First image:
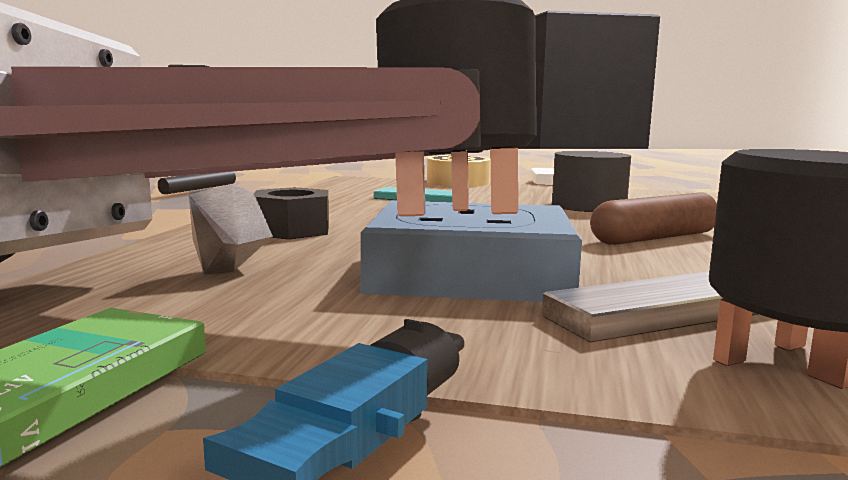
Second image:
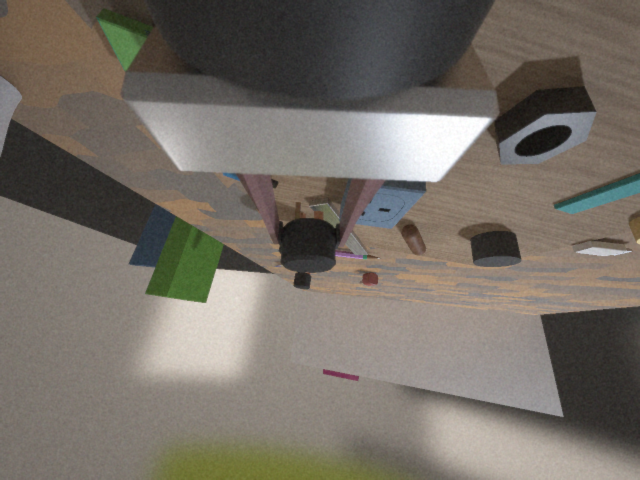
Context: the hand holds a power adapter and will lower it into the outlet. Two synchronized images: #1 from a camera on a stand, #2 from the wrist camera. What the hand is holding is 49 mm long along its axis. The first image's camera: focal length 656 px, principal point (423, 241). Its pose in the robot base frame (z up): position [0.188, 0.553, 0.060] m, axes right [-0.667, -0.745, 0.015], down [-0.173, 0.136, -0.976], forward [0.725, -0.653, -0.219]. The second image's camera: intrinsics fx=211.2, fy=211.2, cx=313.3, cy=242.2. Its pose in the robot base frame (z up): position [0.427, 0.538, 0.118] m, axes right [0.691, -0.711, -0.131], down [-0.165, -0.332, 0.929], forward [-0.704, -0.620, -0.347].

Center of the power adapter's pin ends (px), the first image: (459, 212)
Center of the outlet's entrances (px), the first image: (465, 215)
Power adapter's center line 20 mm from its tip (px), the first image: (457, 131)
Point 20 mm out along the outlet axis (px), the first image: (467, 155)
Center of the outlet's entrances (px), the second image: (375, 208)
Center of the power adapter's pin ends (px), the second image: (310, 211)
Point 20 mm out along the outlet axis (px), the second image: (374, 229)
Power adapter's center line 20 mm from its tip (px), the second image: (309, 232)
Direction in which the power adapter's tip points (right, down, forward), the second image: [0.02, -0.92, 0.40]
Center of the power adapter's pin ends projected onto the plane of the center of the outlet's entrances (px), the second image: (311, 200)
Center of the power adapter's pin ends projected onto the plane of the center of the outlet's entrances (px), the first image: (458, 254)
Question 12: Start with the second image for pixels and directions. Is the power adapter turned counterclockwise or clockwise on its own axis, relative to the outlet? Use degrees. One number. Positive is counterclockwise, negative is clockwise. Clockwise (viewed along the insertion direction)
0
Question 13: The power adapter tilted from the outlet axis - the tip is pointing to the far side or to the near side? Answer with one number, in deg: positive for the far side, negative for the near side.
3
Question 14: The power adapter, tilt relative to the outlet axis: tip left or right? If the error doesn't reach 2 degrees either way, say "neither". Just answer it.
Left
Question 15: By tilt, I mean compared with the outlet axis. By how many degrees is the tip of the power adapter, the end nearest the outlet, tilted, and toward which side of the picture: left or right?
6° to the left
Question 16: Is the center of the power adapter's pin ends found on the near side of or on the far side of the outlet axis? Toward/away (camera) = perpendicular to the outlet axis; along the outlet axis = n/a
Near side
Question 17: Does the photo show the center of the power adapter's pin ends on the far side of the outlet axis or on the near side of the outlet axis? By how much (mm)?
5.9 mm to the near side
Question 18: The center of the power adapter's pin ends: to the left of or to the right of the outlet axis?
Left
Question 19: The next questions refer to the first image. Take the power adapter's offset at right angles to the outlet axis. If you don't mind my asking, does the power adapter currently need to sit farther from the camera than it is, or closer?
farther
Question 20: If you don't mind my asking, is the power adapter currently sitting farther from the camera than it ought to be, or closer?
closer
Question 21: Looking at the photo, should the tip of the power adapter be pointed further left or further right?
It should be pointed further left.
